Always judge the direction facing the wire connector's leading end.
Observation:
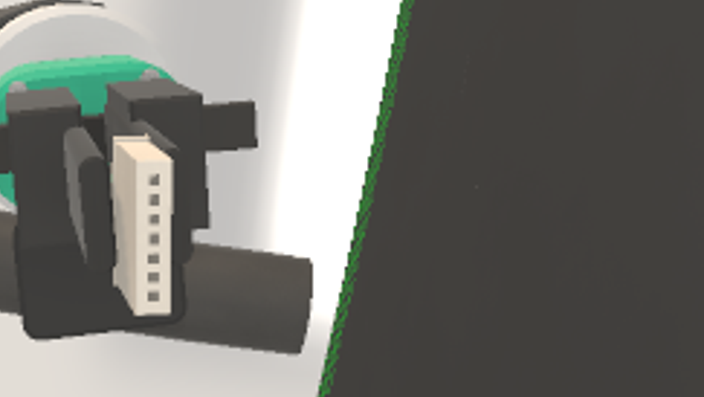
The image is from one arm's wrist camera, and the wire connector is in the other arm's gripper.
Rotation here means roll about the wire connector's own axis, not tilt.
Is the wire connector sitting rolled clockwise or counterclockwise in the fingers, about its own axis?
clockwise
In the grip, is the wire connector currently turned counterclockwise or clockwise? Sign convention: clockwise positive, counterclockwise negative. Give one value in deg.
5
